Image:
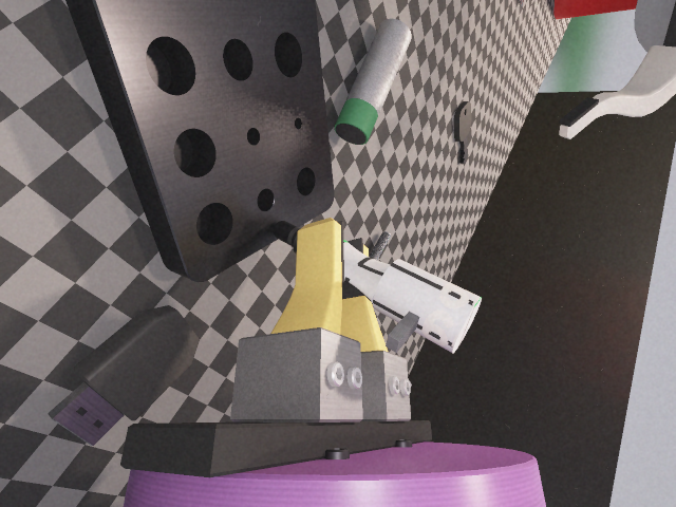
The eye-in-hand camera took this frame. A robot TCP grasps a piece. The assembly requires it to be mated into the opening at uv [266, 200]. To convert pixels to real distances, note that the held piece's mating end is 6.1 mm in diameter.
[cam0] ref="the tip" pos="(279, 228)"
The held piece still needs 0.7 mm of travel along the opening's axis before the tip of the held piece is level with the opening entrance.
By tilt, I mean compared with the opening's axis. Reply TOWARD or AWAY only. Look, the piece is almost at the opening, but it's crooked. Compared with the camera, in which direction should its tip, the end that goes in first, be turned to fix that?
AWAY
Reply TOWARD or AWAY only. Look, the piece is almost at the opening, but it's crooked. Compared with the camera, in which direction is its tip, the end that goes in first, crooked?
TOWARD
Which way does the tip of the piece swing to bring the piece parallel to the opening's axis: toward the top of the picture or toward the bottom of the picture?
Down
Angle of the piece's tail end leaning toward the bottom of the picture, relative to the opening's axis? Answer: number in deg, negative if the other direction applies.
11
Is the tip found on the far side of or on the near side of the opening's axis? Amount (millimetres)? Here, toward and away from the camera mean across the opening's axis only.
Far side, 7.3 mm
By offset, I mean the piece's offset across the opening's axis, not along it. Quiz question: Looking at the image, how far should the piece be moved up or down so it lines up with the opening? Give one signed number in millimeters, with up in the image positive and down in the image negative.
+7.5 mm
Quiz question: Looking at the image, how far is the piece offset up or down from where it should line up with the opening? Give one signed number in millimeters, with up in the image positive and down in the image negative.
-7.5 mm
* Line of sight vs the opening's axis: 44°
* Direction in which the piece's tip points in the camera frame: [-0.79, -0.40, 0.46]
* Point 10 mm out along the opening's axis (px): (290, 205)
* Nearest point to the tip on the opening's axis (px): (267, 200)
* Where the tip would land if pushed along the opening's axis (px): (277, 228)
